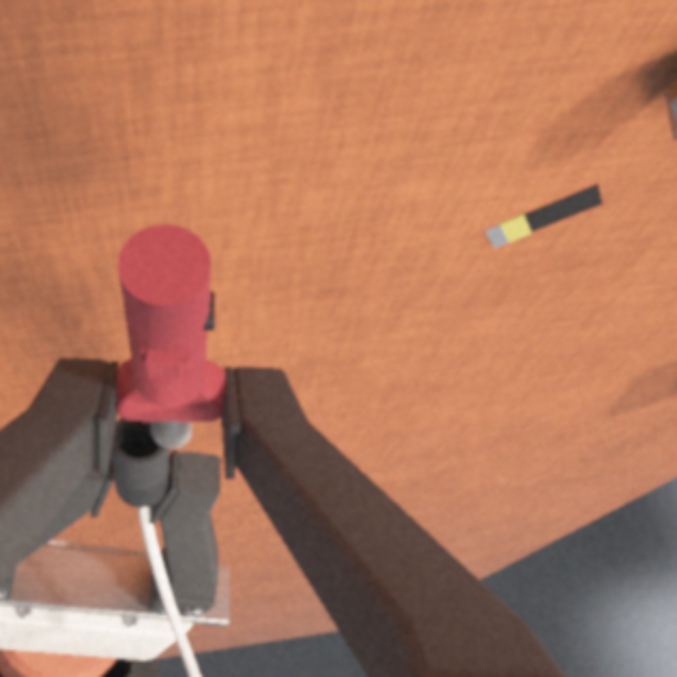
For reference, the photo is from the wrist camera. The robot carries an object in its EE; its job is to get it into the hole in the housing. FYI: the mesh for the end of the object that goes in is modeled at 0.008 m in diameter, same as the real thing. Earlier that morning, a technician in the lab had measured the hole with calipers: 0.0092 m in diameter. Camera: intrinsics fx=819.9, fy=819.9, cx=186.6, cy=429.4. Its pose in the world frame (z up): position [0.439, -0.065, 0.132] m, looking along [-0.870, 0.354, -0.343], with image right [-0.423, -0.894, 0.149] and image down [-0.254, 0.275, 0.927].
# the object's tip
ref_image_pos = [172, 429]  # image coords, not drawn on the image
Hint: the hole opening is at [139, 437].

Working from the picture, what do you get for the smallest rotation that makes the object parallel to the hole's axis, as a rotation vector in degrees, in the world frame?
[2, 4, -3]
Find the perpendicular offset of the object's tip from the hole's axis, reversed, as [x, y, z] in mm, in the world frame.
[3.1, 5.6, 0.4]
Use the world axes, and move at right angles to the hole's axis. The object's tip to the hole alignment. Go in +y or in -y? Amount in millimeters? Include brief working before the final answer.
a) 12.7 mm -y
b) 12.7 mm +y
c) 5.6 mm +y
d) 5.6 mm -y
Move right ≈ -6.2 mm, along [-0.46, -0.88, 0.15]
Move away from the camera ≈ -1.3 mm, along [-0.14, -0.09, -0.99]
y: -6.2 × -0.88 + -1.3 × -0.09 = 5.6 mm
Answer: c
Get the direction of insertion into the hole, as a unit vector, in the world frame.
[-0.88, 0.47, 0.08]
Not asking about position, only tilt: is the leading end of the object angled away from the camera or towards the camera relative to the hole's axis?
Away
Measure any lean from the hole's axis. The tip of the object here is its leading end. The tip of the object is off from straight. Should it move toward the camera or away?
toward
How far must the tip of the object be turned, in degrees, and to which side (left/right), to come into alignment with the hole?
2 degrees, left
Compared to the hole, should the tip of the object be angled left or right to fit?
Left.
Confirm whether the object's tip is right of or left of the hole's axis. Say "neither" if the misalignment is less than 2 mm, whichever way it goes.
Right
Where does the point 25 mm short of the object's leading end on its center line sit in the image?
[169, 377]
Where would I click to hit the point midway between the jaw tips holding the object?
[170, 387]
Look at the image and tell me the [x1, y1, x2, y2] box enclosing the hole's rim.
[116, 416, 163, 458]
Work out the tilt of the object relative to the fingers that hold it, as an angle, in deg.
49 degrees
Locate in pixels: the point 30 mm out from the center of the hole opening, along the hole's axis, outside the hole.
[137, 359]
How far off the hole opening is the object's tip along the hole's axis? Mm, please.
1.0 mm
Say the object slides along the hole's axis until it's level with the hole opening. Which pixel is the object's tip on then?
[171, 431]
